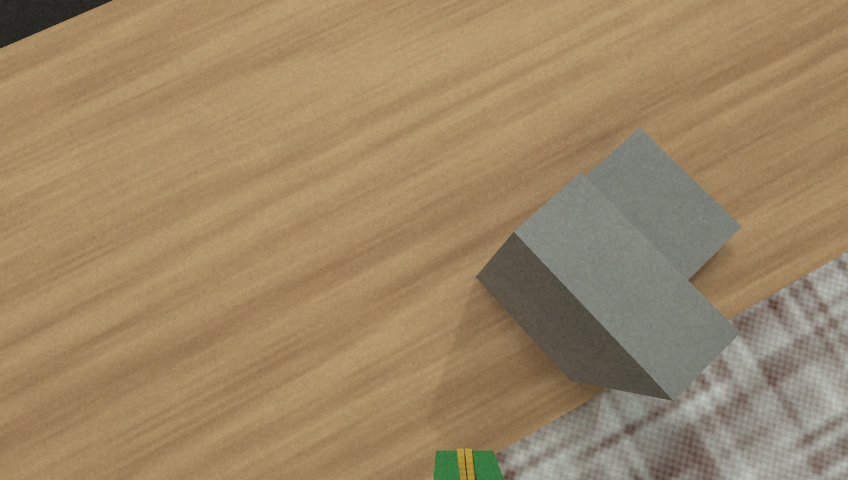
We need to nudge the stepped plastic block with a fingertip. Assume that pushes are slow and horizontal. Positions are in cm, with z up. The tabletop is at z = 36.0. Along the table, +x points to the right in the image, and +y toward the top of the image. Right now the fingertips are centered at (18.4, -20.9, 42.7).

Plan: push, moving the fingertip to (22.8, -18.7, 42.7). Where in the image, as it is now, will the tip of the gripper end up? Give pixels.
(670, 354)

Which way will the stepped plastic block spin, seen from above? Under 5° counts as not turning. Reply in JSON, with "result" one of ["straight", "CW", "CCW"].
{"result": "CCW"}

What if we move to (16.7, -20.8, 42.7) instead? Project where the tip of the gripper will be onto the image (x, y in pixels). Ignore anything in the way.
(377, 461)

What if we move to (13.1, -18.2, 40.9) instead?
(235, 332)

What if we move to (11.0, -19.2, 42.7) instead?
(99, 376)
